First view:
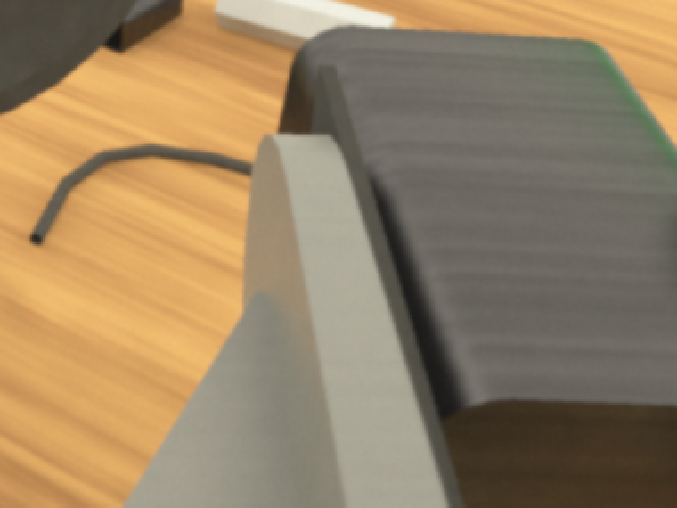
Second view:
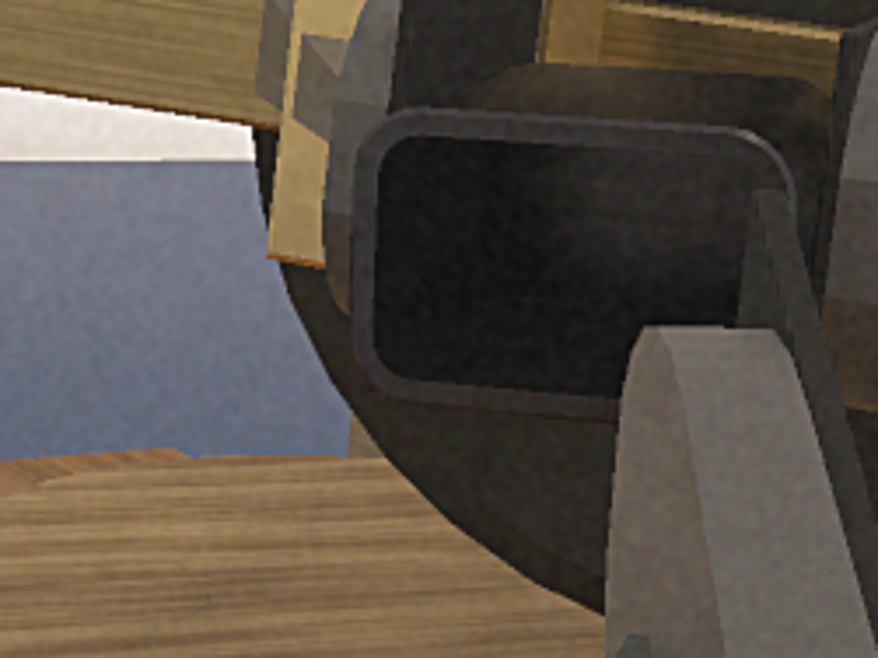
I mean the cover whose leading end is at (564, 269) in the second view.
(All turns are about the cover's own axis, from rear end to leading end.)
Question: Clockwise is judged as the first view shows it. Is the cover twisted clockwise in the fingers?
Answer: yes
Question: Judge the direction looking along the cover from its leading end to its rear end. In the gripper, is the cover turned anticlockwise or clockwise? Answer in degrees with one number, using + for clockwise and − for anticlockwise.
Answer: -5
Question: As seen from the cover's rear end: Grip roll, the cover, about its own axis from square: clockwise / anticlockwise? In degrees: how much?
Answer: 5° clockwise
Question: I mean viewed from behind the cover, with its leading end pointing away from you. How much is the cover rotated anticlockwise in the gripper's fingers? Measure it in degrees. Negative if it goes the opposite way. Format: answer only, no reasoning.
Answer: -5
